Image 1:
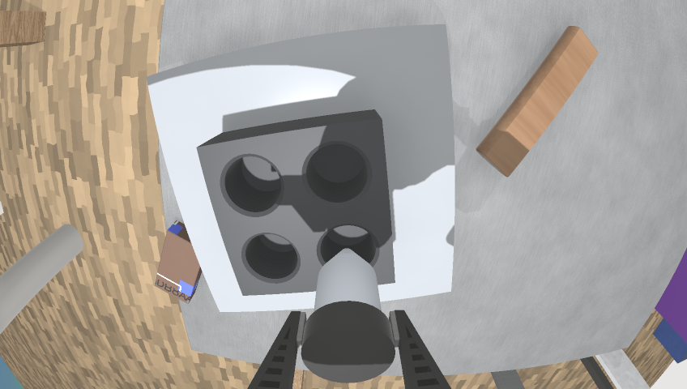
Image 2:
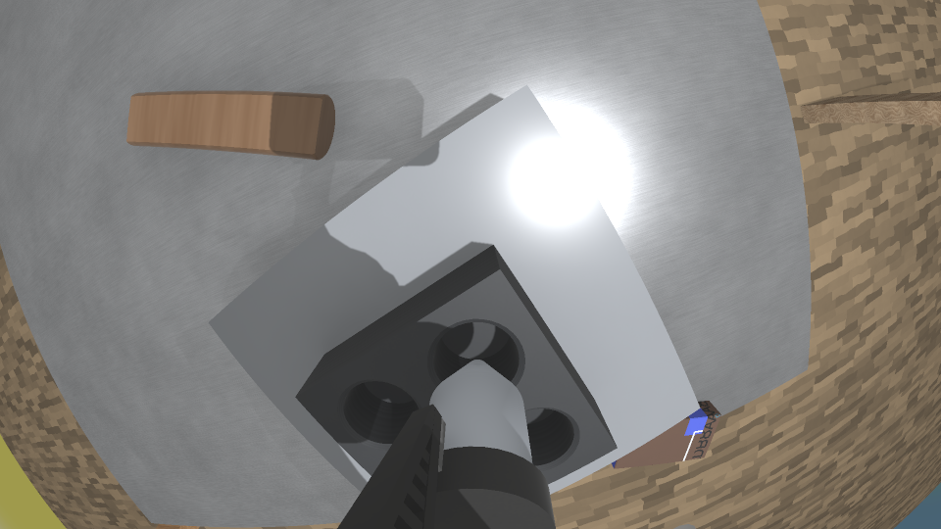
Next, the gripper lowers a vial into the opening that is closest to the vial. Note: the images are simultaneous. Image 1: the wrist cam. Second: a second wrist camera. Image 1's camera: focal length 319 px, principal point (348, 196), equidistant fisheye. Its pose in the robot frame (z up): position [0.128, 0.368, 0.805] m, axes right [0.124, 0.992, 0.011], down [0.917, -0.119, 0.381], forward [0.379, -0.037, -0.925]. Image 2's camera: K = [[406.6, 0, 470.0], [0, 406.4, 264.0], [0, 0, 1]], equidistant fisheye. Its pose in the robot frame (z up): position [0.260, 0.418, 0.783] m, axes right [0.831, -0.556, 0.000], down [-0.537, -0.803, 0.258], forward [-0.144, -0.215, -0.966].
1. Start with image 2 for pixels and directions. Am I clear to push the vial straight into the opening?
Yes. It's lined up and straight, so slide it straight in.
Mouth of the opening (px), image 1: (348, 251)
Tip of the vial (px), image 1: (346, 253)
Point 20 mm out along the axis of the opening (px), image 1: (348, 272)
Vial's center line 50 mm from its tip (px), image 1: (347, 314)
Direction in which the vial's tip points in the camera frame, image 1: [-0.01, -0.35, 0.94]
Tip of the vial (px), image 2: (477, 368)
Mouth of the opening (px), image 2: (476, 364)
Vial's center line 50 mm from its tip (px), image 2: (475, 466)
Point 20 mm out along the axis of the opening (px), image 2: (477, 394)
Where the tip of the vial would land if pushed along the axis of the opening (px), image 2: (477, 365)
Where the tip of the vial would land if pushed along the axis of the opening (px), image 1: (346, 252)
